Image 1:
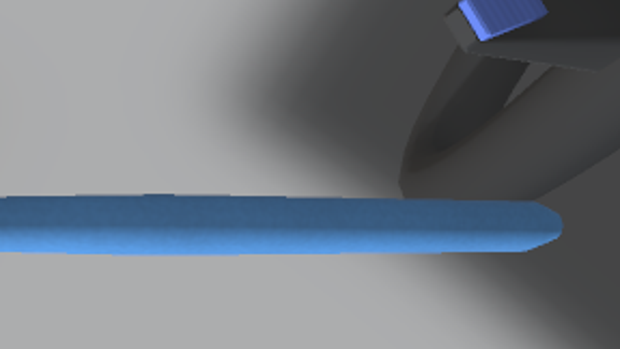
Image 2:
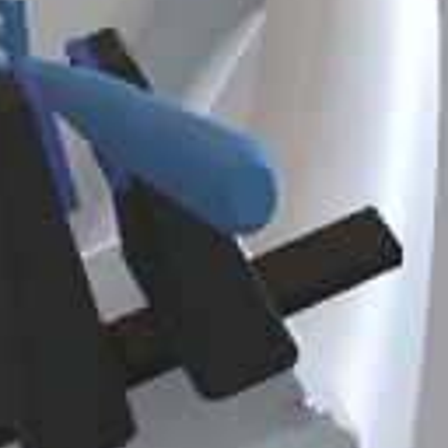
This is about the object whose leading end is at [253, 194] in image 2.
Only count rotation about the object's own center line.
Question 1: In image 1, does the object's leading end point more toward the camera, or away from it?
Away

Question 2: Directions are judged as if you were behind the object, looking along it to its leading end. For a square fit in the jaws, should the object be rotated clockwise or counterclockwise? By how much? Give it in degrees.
Clockwise, 15 degrees
